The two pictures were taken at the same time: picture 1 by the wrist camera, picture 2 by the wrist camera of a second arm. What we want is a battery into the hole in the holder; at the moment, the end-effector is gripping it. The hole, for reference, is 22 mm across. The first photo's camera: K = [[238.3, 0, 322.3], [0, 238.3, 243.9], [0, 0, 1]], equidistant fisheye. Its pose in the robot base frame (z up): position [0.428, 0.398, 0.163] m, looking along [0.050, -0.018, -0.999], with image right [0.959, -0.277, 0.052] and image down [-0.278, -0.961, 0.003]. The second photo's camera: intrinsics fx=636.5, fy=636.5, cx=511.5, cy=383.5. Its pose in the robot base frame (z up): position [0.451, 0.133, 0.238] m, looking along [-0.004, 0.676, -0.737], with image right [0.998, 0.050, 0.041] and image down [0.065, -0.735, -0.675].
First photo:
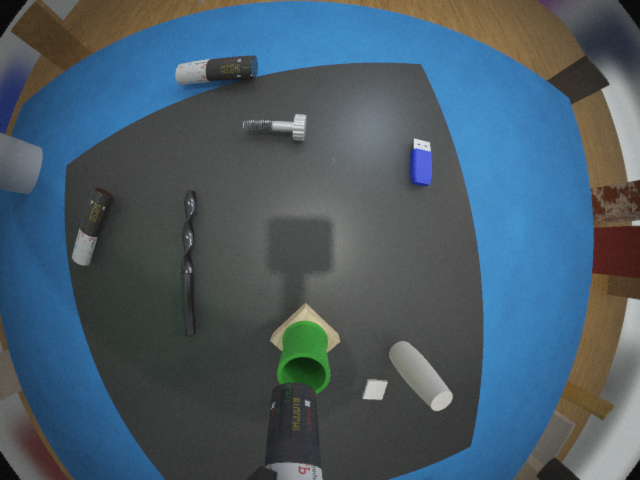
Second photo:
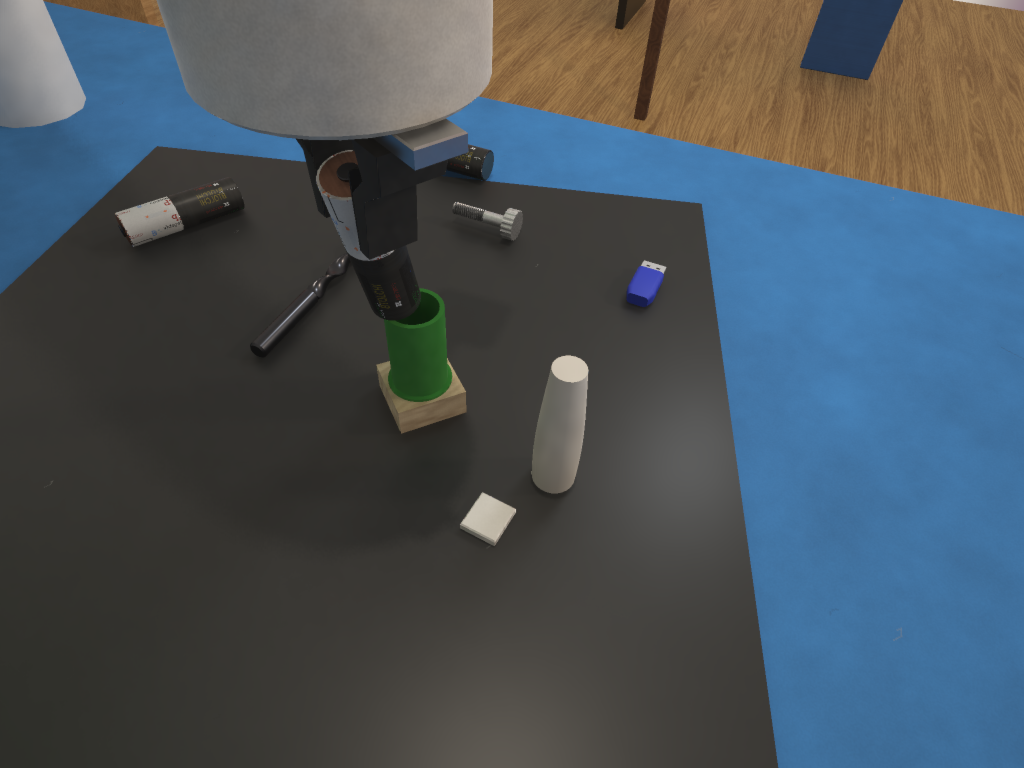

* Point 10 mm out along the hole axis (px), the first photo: (303,386)
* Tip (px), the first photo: (294,395)
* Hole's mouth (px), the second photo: (413,307)
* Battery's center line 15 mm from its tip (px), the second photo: (387,277)
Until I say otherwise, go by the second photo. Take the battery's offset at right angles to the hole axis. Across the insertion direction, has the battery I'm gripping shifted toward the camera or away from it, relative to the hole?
It has shifted toward the camera.
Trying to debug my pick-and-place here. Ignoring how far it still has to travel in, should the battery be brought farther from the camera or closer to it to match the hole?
Farther
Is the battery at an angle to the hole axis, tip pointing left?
No
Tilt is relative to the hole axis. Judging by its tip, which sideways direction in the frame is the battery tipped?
Right
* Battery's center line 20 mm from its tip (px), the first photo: (293,430)
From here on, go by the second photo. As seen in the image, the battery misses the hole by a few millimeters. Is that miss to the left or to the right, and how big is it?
To the left, 7.0 mm
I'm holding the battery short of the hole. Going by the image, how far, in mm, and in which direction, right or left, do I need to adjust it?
7.0 mm, right
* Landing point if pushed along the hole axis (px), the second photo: (397,314)
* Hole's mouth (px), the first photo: (303,375)
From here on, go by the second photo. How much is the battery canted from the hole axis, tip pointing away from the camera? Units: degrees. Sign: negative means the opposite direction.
15
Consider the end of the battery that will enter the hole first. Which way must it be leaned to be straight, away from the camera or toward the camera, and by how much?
Toward the camera, 15°
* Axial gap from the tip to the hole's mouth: 8.1 mm
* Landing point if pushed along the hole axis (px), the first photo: (295,385)
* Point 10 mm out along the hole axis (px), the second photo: (411,289)
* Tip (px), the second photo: (395,299)
